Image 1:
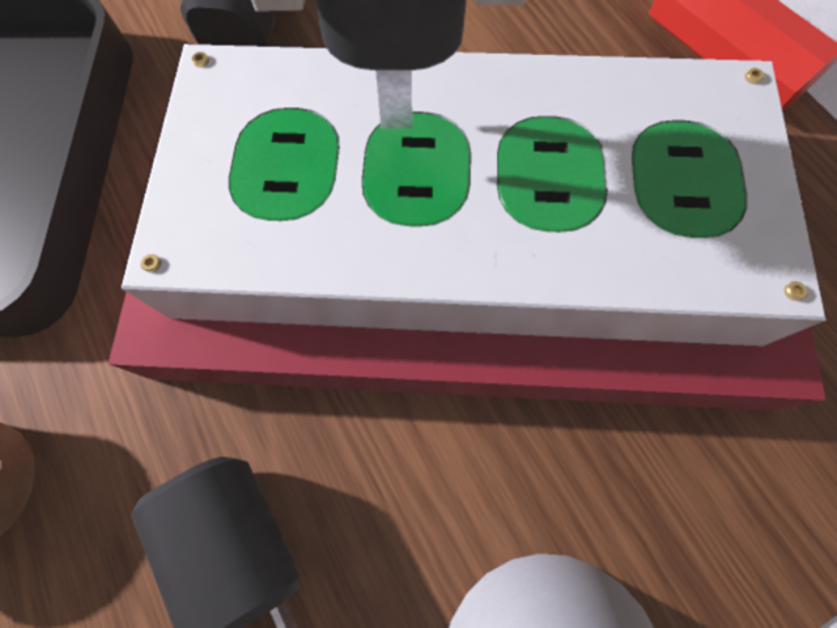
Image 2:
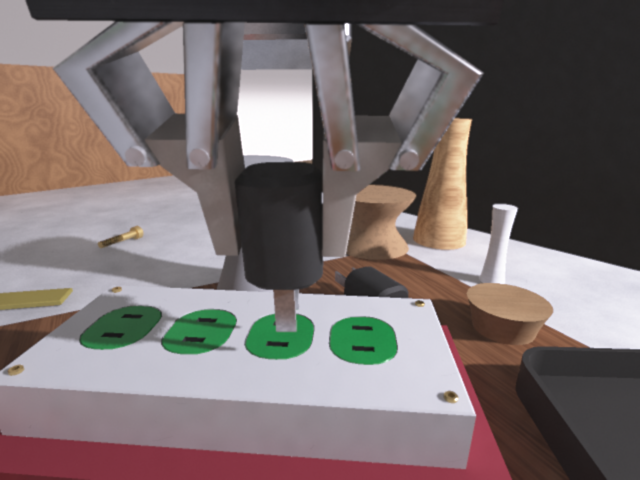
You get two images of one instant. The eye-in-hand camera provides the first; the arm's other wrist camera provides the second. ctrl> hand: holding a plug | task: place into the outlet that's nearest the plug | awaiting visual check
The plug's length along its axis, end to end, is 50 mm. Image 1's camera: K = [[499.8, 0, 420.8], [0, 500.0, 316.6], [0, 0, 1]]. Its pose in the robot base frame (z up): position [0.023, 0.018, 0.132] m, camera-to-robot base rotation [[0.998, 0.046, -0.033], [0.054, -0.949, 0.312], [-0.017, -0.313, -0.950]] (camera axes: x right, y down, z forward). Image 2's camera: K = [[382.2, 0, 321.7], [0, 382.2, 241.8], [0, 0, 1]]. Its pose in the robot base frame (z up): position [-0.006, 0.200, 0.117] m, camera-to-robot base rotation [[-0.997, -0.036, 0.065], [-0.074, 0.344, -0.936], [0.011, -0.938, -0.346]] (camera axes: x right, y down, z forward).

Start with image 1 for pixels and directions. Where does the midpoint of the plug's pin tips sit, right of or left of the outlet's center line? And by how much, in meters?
Left, 0.0033 m
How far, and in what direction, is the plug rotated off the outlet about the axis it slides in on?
4 degrees counterclockwise
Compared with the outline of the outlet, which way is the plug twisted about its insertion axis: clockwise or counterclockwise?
It's twisted counterclockwise.
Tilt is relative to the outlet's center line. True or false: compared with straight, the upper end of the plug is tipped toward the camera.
False
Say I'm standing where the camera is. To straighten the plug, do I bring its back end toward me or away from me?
Toward
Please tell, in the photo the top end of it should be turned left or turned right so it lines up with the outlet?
left
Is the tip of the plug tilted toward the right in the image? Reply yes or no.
no
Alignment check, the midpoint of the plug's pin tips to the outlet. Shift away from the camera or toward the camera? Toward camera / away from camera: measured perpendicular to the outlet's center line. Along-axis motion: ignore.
Toward
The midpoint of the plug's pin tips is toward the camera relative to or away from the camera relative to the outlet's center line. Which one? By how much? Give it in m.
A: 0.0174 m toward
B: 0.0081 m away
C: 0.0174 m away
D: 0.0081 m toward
B
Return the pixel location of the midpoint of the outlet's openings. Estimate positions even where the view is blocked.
(416, 166)
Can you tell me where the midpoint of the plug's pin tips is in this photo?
(396, 102)
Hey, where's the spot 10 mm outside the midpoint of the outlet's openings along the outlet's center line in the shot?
(415, 137)
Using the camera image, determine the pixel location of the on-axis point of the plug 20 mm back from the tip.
(392, 11)
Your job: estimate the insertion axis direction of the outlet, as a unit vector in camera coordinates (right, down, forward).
[0.02, 0.31, 0.95]
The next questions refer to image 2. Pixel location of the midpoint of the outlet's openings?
(280, 333)
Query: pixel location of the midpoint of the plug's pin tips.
(288, 319)
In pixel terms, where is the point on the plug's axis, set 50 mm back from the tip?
(279, 169)
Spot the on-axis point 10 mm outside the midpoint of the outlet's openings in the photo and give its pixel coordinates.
(279, 309)
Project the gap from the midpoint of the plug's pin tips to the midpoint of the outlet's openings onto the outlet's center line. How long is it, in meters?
0.0108 m
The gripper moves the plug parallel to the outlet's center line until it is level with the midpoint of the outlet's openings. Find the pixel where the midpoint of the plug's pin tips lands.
(289, 347)
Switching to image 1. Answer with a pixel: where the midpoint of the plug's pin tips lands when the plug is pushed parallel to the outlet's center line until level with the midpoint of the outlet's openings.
(399, 136)
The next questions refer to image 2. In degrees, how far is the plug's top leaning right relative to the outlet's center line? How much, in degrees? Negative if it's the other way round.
-2
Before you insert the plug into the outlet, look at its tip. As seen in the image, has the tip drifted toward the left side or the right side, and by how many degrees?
The right side, 2 degrees
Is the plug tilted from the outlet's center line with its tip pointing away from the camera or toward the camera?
Away
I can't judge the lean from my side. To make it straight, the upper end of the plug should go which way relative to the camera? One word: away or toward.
away
